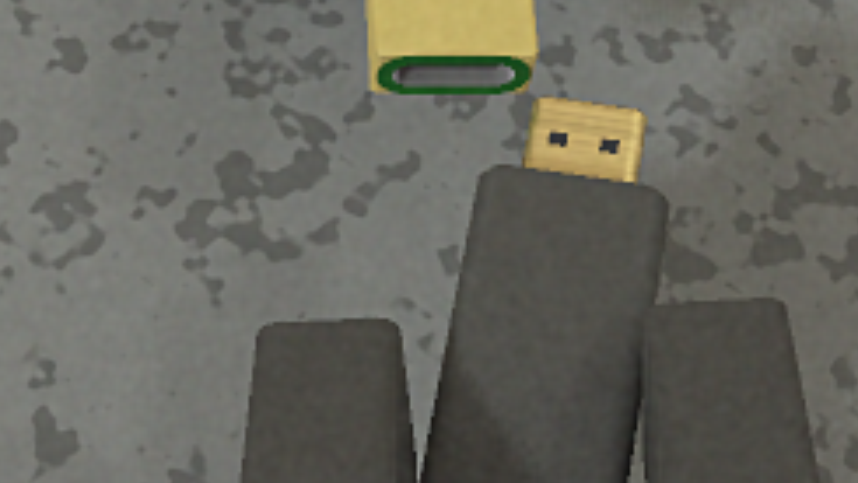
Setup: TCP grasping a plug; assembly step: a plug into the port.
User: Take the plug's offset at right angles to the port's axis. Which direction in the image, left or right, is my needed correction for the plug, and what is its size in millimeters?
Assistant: Left, 9.6 mm
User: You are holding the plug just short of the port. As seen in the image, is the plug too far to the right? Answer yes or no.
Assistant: Yes
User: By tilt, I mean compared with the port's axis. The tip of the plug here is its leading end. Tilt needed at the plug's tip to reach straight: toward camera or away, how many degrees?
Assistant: Away, 3°
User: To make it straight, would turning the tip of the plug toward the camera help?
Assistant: No
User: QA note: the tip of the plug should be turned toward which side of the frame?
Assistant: Left
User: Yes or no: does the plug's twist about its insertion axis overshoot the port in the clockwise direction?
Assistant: No
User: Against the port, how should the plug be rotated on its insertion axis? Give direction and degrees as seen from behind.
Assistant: Clockwise 9°
